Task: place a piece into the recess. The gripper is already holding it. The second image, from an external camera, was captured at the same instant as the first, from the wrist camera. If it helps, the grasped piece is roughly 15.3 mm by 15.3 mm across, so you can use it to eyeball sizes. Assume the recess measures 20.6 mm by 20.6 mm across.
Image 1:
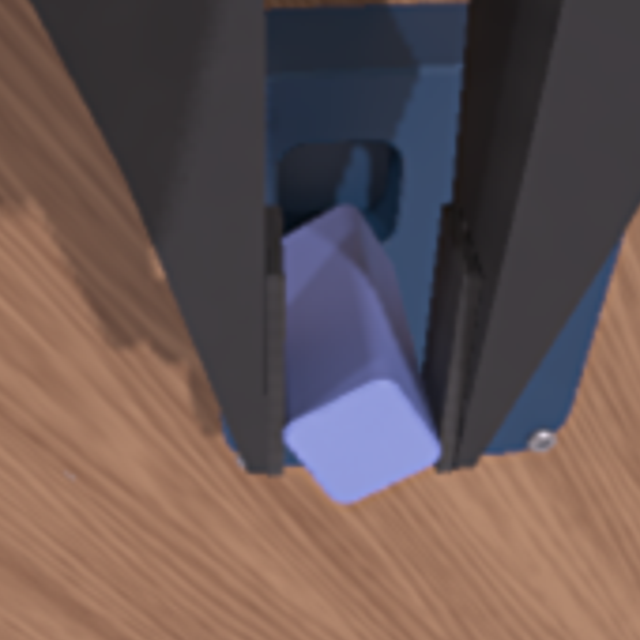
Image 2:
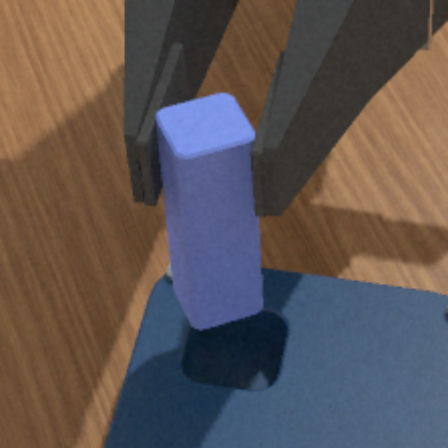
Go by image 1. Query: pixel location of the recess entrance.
(338, 200)
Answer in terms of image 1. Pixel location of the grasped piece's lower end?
(331, 260)
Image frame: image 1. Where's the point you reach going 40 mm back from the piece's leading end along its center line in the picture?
(359, 422)
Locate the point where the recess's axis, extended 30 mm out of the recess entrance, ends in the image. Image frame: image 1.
(364, 316)
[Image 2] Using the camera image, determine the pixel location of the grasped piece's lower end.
(217, 297)
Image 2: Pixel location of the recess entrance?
(234, 345)
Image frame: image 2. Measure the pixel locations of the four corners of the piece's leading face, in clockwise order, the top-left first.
(173, 284), (238, 265), (263, 311), (196, 331)
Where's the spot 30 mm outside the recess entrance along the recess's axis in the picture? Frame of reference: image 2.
(230, 254)
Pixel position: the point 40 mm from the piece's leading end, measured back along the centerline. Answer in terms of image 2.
(206, 143)
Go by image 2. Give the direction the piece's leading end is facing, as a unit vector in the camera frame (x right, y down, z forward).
[0.04, 0.70, 0.71]
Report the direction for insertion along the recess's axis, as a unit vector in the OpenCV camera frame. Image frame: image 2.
[0.03, 0.61, 0.79]
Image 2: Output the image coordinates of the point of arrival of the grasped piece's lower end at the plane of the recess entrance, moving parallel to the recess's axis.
(220, 344)
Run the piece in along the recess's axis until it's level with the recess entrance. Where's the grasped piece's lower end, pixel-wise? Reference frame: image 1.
(320, 203)
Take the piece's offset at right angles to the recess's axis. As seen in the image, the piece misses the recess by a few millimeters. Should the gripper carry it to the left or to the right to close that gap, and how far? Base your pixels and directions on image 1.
To the right, 3 mm
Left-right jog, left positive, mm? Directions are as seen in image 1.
-3 mm
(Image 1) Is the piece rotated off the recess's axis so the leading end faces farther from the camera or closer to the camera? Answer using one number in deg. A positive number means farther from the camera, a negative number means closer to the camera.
+7
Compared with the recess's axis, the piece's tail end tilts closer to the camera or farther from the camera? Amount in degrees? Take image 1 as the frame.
Closer, 7°
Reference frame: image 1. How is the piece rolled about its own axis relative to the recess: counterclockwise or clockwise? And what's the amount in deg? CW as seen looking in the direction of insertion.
Counterclockwise, 32°
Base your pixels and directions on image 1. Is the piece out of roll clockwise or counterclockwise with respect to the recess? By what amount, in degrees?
Counterclockwise, 32°
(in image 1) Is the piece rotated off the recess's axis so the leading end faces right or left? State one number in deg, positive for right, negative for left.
+1
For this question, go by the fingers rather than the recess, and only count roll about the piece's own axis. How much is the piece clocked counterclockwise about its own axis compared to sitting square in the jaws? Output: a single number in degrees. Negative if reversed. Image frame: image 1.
+32
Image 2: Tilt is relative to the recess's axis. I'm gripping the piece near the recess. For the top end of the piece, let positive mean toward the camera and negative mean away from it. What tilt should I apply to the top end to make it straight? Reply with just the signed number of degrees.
7
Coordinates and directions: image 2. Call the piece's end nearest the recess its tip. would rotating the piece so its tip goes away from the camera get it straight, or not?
yes
